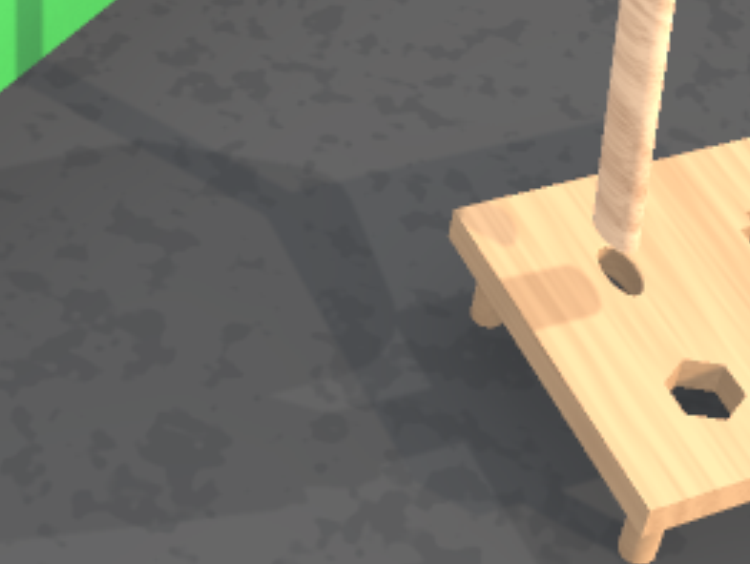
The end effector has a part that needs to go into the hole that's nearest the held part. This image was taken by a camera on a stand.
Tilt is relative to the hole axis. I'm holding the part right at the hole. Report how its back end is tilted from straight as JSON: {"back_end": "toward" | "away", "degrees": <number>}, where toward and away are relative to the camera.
{"back_end": "away", "degrees": 2.4}
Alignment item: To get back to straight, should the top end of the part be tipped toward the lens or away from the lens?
The top end should be tipped 2.4° toward the lens.
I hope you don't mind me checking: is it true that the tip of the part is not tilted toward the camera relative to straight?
No
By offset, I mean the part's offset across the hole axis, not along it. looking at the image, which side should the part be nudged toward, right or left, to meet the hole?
right
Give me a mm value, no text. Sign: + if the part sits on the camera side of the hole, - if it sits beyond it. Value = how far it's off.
2.6
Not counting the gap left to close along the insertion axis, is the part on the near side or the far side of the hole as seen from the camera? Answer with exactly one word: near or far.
near
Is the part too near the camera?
Yes
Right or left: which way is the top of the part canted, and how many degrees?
Left, 5.9 degrees
